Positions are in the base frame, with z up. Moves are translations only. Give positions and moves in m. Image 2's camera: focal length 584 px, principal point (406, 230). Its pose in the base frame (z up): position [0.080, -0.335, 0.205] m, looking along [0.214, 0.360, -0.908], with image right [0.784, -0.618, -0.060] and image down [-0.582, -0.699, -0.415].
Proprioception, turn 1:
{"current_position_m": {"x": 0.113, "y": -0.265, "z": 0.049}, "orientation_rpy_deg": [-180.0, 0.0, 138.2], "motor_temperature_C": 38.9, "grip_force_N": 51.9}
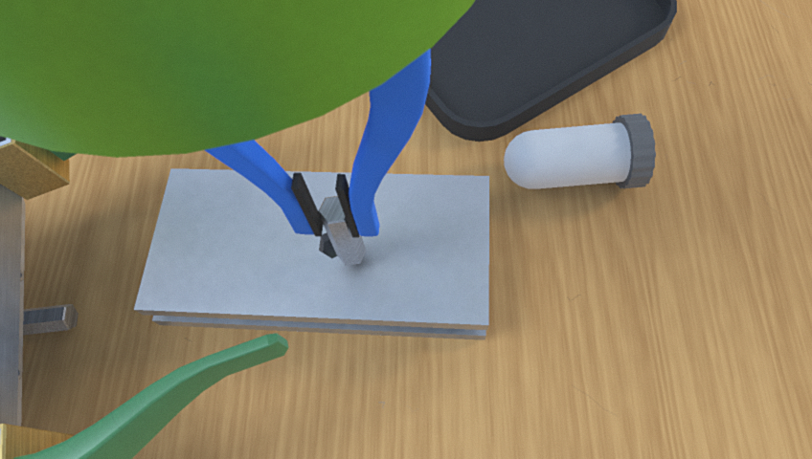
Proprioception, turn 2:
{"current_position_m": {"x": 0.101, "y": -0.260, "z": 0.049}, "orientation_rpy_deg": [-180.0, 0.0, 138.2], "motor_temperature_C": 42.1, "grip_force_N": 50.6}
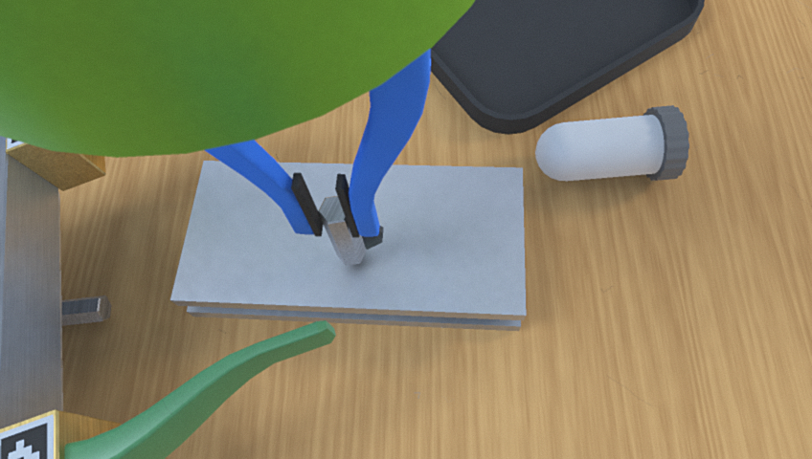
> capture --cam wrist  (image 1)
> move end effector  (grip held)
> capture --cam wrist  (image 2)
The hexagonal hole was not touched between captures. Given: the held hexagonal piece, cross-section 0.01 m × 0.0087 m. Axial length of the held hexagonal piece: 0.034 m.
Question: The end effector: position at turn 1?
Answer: {"x": 0.113, "y": -0.265, "z": 0.049}

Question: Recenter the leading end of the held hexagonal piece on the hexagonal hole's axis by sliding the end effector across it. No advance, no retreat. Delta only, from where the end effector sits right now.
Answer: {"x": 0.009, "y": 0.004, "z": 0.000}
